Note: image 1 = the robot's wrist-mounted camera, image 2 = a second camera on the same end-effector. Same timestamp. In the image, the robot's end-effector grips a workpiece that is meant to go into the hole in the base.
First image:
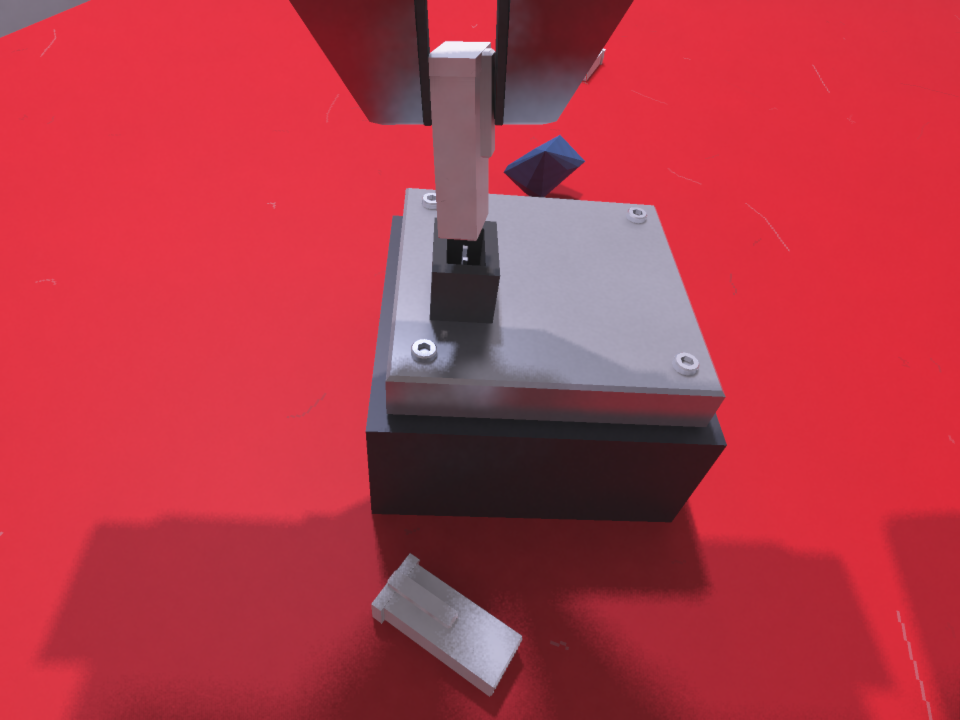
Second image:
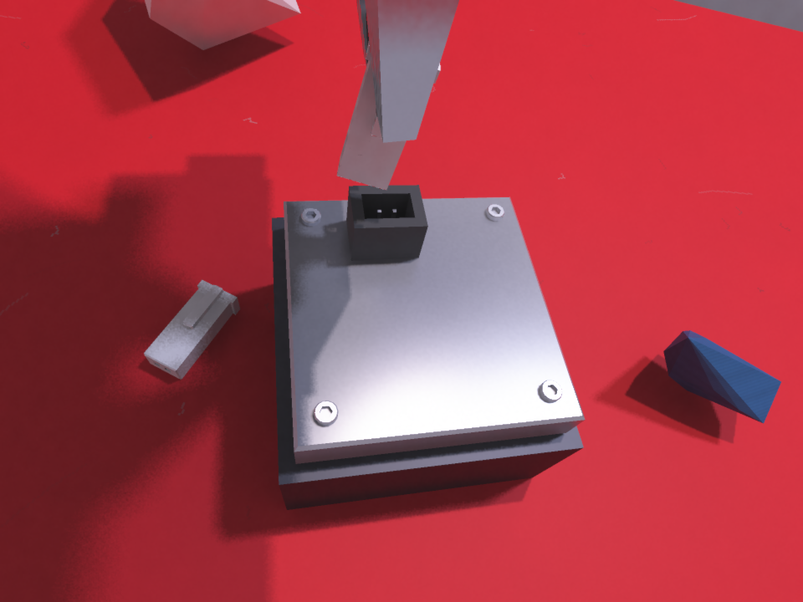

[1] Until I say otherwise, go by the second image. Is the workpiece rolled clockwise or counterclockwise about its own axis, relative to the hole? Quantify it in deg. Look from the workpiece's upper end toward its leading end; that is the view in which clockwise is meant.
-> Clockwise, 13°
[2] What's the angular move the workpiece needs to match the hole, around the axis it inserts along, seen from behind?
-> 13 degrees counterclockwise
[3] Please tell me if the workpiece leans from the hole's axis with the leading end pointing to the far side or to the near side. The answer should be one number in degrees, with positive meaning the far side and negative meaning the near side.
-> -8
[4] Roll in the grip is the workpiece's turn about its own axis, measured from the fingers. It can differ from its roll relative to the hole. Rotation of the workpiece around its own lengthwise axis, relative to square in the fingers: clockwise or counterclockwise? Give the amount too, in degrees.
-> Clockwise, 12°
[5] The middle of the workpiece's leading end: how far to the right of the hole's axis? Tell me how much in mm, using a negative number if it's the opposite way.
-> -5.4
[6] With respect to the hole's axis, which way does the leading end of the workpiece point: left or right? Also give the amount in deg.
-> Left, 10°
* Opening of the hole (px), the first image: x=465, y=245
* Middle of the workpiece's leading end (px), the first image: x=464, y=227
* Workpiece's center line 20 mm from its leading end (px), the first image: x=460, y=78
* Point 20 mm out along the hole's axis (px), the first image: x=478, y=127
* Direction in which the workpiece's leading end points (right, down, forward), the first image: [0.01, 0.80, 0.59]
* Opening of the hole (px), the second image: x=388, y=205
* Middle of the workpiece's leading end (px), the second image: x=362, y=174
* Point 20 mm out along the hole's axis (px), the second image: x=403, y=120
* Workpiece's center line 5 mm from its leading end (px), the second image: x=370, y=151
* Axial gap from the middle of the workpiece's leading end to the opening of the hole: 7.4 mm
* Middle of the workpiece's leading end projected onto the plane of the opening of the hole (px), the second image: x=359, y=202
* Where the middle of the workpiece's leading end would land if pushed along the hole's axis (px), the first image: x=460, y=266
